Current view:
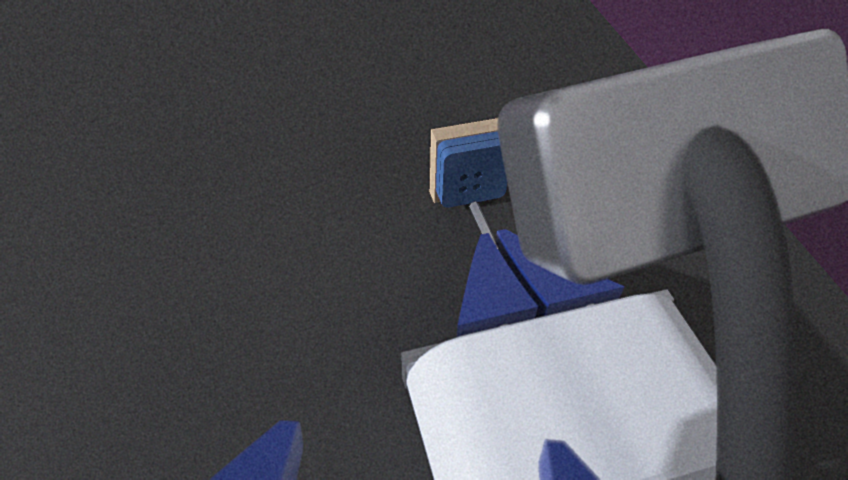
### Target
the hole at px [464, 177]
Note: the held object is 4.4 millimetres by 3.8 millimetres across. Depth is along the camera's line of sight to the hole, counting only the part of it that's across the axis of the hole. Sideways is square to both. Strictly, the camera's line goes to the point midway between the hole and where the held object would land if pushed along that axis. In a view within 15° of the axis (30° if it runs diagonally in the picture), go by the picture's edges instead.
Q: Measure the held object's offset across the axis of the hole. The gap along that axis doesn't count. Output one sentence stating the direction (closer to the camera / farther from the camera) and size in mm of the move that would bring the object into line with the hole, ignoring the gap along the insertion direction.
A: Move it 4 mm closer to the camera.

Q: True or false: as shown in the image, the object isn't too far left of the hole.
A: False
